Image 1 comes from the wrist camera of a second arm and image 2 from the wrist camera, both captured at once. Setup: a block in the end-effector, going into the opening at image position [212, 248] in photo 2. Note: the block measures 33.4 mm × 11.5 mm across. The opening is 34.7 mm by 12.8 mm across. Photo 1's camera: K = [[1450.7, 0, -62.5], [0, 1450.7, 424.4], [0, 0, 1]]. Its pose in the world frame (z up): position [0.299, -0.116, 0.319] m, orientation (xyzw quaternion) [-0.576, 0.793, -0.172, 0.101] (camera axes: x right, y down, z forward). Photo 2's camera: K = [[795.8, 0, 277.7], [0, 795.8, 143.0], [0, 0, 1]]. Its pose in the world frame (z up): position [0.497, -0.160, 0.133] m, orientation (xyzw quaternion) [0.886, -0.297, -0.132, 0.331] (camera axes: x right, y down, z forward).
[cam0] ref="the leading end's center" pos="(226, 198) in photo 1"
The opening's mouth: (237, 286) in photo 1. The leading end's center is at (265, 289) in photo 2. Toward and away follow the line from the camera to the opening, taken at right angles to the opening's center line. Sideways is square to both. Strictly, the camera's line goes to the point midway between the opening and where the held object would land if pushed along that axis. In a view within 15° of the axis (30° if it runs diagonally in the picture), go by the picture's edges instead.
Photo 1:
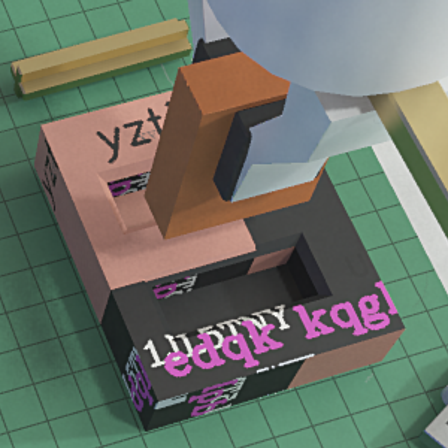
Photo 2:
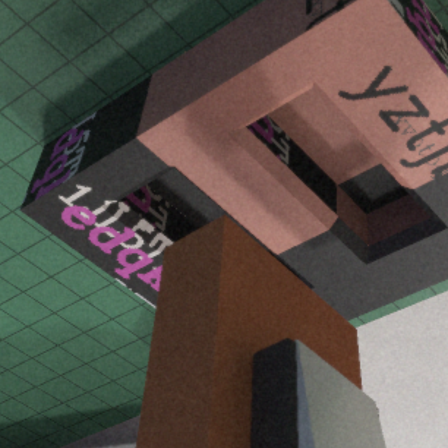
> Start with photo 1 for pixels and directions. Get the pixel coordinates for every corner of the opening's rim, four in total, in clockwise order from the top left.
(153, 282), (297, 241), (321, 290), (175, 332)

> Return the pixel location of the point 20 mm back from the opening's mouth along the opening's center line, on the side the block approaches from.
(259, 240)

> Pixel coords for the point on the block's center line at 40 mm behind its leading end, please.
(270, 77)

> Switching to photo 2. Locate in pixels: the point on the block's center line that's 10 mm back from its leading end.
(264, 343)

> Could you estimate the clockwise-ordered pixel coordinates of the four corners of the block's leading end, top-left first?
(164, 247), (224, 213), (356, 328), (299, 353)

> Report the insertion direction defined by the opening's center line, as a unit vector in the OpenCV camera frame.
[0.04, -0.66, 0.75]

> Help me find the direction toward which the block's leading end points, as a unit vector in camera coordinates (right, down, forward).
[0.00, -0.65, 0.76]

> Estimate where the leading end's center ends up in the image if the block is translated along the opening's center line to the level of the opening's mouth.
(270, 216)

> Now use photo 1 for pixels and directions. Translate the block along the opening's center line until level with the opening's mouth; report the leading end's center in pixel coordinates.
(211, 236)

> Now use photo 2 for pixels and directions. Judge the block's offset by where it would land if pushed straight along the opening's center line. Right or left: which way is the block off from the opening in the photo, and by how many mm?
Right, 9.4 mm

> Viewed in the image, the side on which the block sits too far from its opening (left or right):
Right

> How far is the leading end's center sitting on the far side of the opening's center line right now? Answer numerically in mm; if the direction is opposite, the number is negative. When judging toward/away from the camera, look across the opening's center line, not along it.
-9.8

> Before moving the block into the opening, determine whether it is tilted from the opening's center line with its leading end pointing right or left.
Left

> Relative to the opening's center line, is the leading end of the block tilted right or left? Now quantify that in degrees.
Left, 2 degrees

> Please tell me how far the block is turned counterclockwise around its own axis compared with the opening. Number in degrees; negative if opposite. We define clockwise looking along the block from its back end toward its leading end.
0

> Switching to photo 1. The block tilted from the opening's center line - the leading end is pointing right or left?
Right

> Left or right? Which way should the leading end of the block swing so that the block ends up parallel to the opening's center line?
Left

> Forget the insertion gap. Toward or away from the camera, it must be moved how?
Toward the camera

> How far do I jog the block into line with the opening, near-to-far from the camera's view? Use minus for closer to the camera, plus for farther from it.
-9.4 mm
